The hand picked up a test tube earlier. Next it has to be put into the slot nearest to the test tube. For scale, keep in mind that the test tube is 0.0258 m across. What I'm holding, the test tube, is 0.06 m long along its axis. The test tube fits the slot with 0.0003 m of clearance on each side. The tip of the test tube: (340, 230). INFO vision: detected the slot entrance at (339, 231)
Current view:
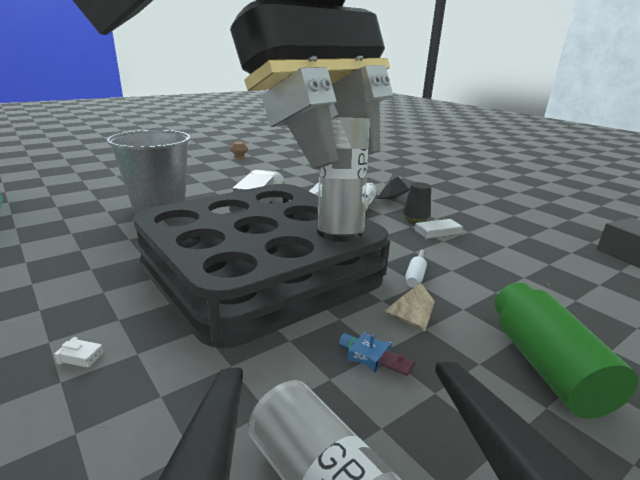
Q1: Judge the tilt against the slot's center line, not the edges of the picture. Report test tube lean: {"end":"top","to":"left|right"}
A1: {"end":"top","to":"left"}

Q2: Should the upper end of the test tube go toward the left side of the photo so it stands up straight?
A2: No

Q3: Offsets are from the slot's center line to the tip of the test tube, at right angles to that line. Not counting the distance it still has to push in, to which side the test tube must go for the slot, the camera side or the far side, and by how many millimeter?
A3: To the far side, 5.9 mm.

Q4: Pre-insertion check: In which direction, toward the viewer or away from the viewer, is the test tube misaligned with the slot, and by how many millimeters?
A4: Toward the viewer, 5.9 mm

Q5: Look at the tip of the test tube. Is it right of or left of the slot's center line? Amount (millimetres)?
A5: right, 0.7 mm

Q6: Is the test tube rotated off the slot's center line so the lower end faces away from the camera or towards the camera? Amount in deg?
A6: towards, 12°

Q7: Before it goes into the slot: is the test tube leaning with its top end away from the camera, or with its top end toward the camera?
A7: away

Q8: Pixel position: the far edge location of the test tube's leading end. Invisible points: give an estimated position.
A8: (341, 226)

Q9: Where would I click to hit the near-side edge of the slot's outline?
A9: (338, 241)

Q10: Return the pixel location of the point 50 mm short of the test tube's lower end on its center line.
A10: (344, 138)

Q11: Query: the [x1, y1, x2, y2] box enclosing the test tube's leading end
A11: [320, 226, 361, 235]

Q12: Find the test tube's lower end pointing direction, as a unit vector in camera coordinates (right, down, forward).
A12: [-0.02, 0.97, 0.26]

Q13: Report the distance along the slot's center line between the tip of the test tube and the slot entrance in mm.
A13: 3.3 mm

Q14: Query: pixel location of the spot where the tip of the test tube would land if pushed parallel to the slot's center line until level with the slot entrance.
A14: (340, 236)
